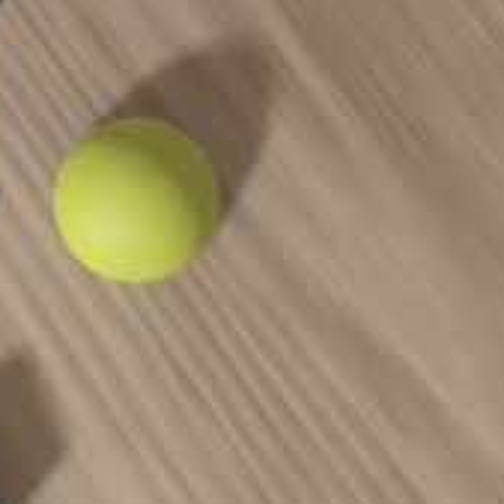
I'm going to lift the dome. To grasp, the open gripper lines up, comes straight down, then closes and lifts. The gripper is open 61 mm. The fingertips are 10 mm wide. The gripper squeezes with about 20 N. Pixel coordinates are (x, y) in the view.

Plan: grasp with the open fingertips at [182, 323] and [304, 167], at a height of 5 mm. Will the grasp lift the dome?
No
